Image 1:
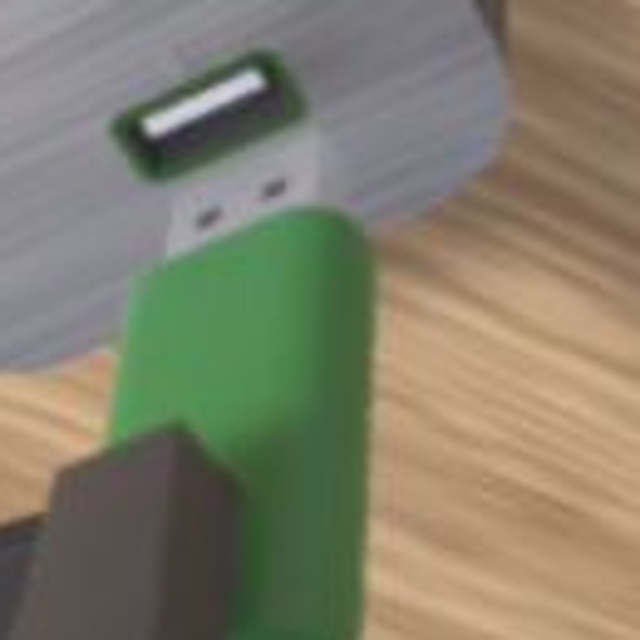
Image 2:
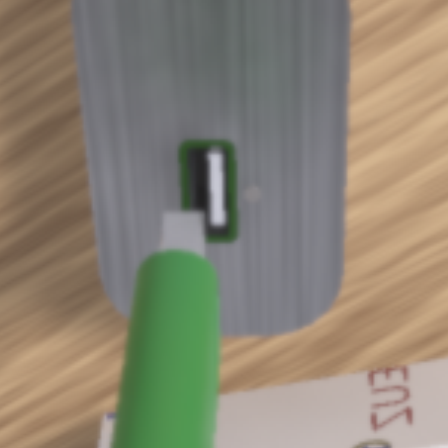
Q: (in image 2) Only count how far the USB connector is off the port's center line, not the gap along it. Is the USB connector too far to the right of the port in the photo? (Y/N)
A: N
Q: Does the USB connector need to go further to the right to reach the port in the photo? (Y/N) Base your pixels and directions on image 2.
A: Y
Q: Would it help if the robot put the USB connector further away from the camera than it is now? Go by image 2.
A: No
